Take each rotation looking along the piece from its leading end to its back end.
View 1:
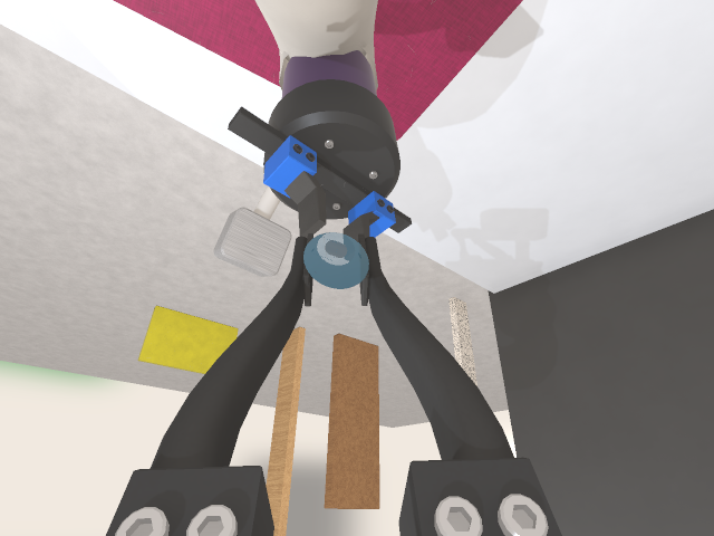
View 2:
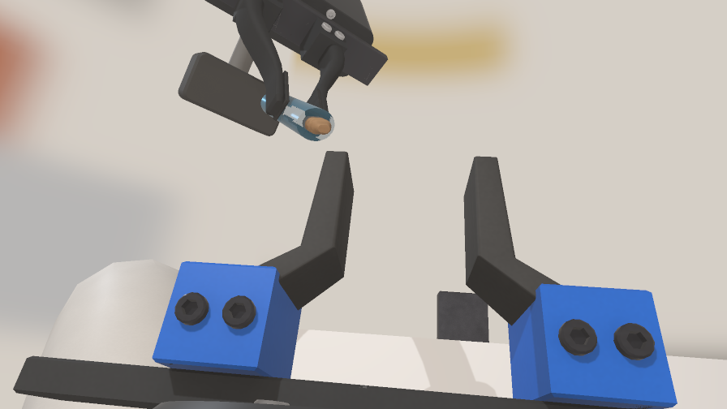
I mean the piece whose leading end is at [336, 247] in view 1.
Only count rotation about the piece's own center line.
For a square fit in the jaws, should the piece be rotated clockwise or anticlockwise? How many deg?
21° clockwise
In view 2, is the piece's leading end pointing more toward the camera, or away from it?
toward
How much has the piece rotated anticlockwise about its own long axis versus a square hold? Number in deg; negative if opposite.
+21
